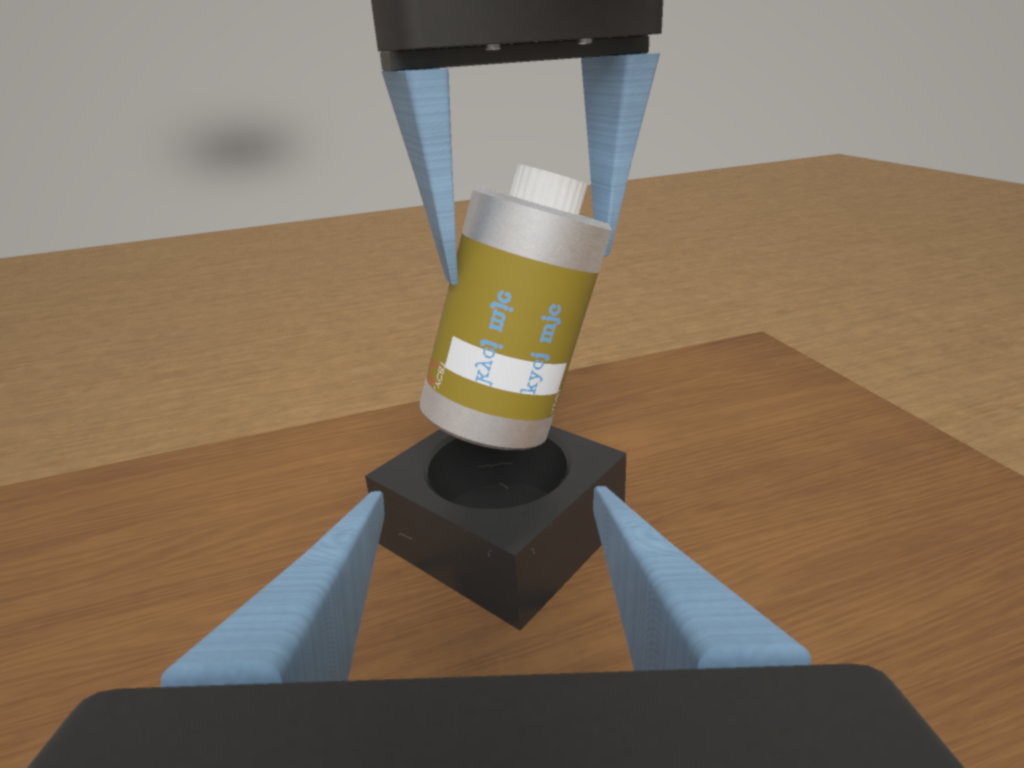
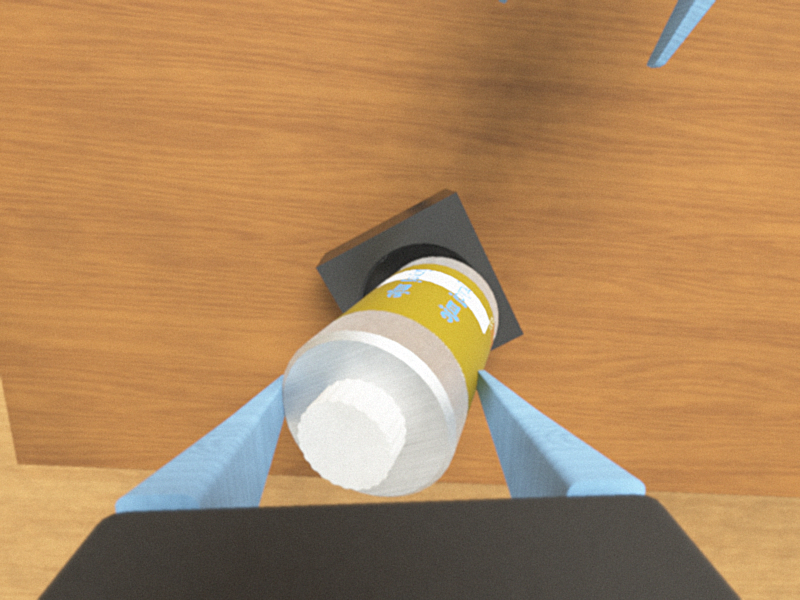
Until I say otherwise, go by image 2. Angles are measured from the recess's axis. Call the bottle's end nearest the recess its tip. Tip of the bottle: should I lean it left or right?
Left.
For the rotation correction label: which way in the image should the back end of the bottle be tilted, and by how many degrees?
Right, 21°
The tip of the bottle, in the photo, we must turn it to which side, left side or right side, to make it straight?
left
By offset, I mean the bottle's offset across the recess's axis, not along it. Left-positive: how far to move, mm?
7.6 mm
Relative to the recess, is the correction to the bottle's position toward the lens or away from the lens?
Away from the lens
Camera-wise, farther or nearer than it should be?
Nearer
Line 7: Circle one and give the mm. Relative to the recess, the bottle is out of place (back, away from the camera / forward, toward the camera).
Forward, toward the camera, 1.7 mm
